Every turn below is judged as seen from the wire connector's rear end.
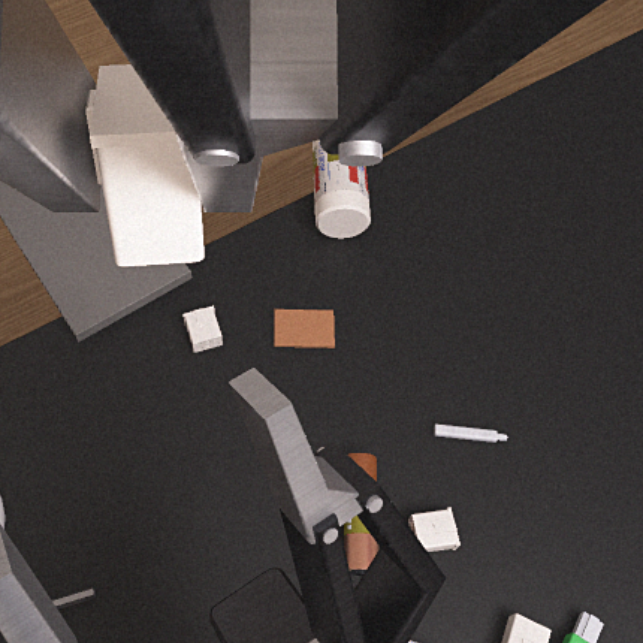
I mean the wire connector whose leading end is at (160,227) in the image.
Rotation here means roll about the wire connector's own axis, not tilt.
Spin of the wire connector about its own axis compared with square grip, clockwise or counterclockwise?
Counterclockwise
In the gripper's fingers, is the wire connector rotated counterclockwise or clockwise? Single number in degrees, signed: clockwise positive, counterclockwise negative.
-6
